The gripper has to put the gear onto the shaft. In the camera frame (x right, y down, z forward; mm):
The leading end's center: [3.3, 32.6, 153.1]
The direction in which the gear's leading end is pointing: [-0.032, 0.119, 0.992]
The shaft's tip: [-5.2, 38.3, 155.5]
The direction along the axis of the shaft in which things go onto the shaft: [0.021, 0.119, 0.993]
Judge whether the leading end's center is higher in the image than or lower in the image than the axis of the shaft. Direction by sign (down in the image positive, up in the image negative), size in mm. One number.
-5.4

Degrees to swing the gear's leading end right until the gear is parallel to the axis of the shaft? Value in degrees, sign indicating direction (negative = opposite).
3

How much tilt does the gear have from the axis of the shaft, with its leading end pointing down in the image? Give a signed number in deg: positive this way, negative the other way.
0

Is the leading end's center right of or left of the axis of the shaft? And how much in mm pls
right, 8.6 mm
